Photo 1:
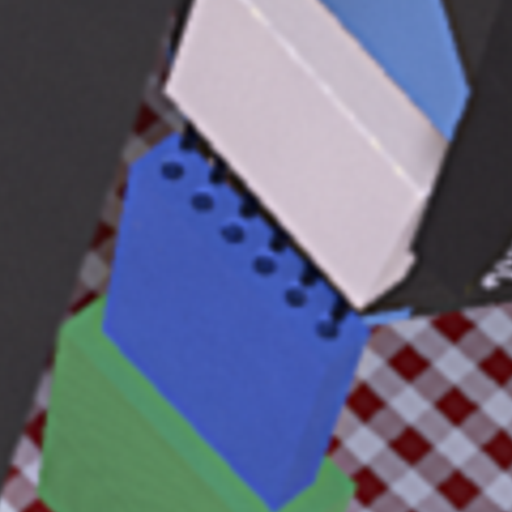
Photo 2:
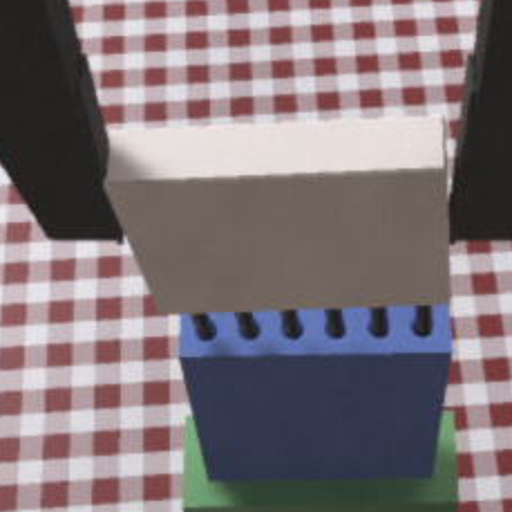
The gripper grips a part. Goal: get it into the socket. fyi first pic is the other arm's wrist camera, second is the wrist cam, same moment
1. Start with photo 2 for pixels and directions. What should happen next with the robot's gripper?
Tilt the part's tail end 5° right, pivoting on its lower end. Move the part 1 mm away from the camera. Then push it straight in.

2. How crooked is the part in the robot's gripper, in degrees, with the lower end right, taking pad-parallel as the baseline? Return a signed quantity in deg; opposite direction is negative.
5
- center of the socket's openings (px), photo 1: (249, 246)
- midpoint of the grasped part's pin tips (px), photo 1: (262, 228)
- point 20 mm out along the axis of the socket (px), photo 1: (274, 155)
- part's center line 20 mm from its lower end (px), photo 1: (299, 146)
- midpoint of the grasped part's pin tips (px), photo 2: (314, 330)
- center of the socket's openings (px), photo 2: (315, 329)
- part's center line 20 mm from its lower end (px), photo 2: (296, 245)
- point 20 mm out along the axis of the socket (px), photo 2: (312, 244)
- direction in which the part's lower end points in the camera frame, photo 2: [0.08, 0.52, 0.85]
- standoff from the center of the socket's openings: 3 mm
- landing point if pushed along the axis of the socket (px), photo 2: (315, 339)
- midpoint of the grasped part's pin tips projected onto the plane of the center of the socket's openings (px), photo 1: (259, 239)

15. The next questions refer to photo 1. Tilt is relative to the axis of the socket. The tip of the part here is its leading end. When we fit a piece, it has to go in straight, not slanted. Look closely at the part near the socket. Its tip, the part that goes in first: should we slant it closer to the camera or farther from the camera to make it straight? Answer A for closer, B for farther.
A
